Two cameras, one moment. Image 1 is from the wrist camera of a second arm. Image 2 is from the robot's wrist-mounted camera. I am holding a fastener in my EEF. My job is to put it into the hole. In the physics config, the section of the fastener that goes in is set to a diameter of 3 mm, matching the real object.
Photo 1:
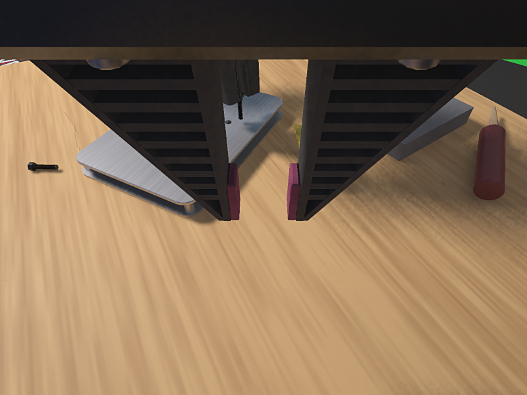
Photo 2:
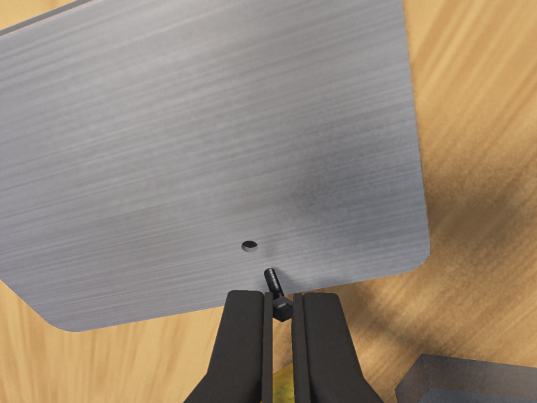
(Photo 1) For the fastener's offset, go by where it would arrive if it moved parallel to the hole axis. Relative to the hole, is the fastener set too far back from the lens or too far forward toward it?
Too far forward toward the lens, 1.8 mm.
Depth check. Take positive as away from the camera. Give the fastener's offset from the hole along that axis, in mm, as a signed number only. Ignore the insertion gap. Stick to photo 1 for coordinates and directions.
-1.8
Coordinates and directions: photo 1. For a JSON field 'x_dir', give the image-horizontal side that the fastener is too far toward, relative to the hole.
right
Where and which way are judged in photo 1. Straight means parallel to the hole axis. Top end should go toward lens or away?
toward
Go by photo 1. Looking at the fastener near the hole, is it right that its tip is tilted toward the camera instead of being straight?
Yes
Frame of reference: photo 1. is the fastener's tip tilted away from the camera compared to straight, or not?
no
